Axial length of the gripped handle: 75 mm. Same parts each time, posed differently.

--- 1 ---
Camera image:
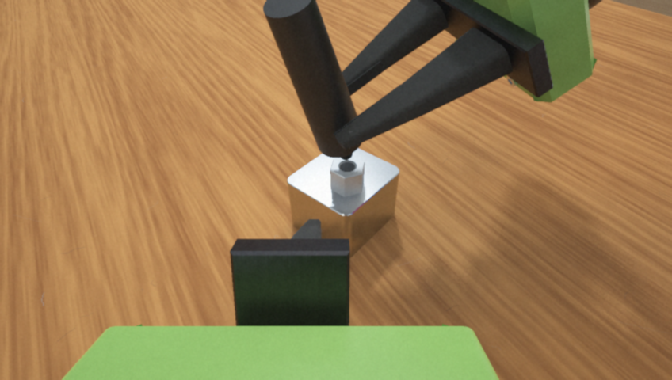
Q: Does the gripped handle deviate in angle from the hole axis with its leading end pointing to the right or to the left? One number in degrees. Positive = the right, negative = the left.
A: 13.5

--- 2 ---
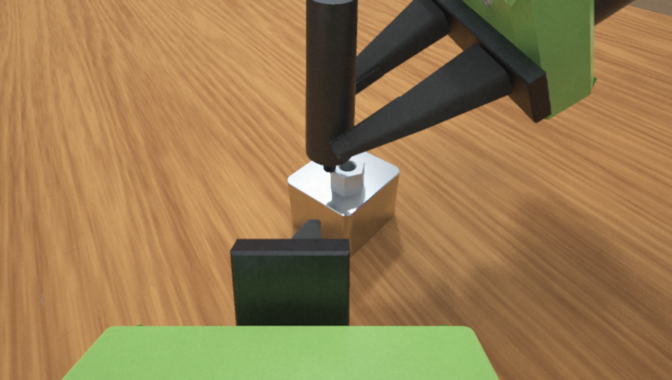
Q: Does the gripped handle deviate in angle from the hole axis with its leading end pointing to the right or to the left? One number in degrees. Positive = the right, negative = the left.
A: -2.0

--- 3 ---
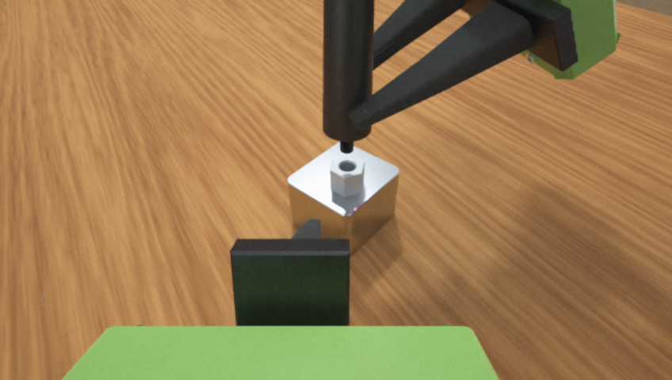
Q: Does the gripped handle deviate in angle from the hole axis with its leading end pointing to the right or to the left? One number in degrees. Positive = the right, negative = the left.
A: -0.4

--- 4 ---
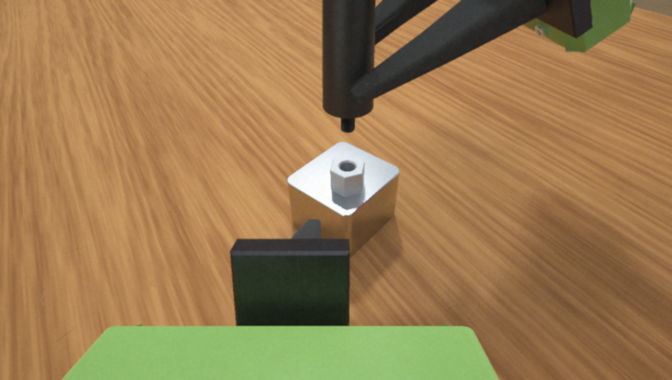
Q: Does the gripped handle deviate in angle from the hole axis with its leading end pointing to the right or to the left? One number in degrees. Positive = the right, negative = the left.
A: 0.0

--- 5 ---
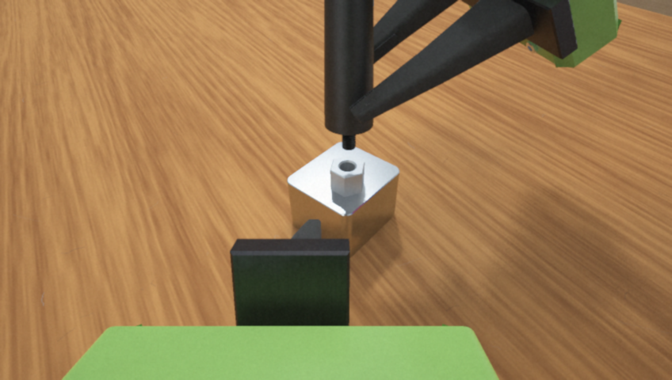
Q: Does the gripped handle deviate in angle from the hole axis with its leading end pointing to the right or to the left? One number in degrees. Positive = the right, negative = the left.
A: 0.4

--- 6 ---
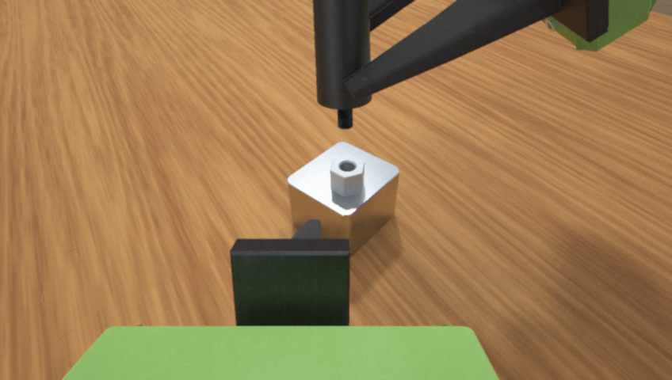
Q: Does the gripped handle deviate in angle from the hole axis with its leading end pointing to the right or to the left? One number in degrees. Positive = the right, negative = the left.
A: 2.2

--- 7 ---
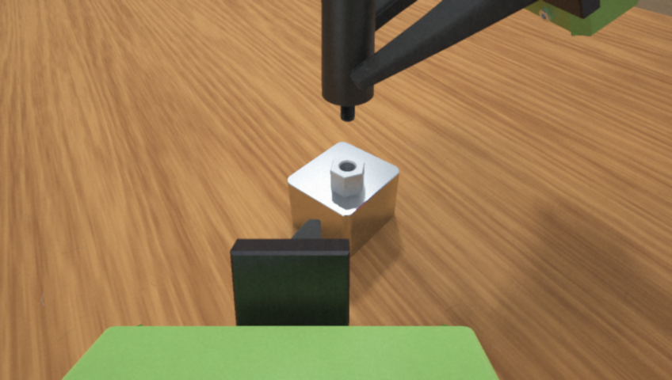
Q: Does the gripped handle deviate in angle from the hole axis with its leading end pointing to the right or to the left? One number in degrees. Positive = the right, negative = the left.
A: 0.1

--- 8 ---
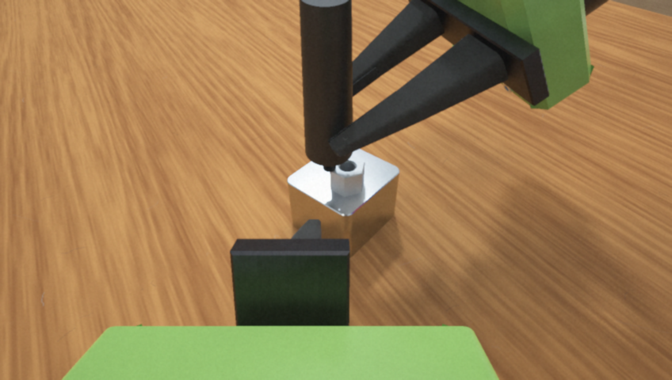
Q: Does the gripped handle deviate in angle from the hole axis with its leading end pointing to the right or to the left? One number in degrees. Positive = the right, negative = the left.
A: -0.5
